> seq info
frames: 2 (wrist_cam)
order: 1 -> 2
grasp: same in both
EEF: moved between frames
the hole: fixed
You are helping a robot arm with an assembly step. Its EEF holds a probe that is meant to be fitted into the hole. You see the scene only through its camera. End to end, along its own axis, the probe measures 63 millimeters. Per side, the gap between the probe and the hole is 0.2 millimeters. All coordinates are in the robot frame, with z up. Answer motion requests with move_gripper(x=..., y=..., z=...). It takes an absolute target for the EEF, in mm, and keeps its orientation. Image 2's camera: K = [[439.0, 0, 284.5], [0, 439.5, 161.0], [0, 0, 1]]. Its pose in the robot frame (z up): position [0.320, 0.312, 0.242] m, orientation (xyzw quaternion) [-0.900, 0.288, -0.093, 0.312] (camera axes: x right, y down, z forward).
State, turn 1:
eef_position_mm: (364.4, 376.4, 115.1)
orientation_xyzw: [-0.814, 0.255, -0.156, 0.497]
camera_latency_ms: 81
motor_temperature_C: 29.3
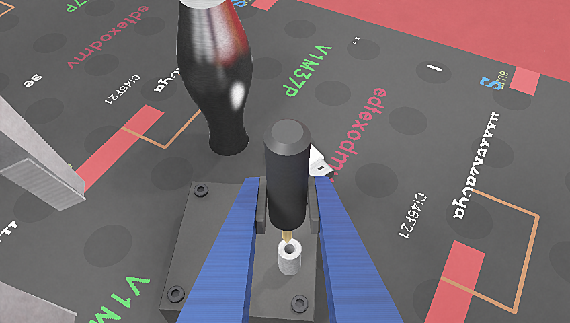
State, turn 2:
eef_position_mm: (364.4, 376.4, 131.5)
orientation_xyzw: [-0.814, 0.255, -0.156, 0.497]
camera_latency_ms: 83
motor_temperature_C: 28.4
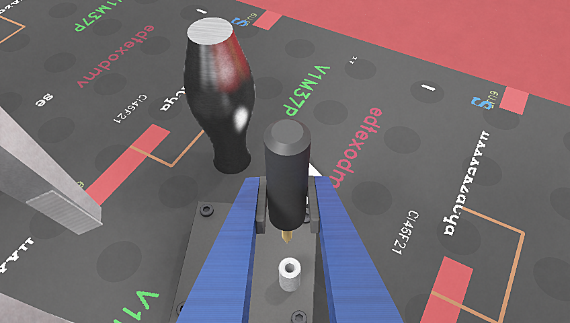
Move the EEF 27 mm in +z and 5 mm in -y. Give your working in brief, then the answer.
Now at (364.4, 376.4, 131.5)
Move by (0.0, -5.0, 27.0)
x: 364.4 + 0.0 = 364.4
y: 376.4 - 5.0 = 371.4
z: 131.5 + 27.0 = 158.5
=> move_gripper(x=364.4, y=371.4, z=158.5)

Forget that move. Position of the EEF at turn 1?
(364.4, 376.4, 115.1)
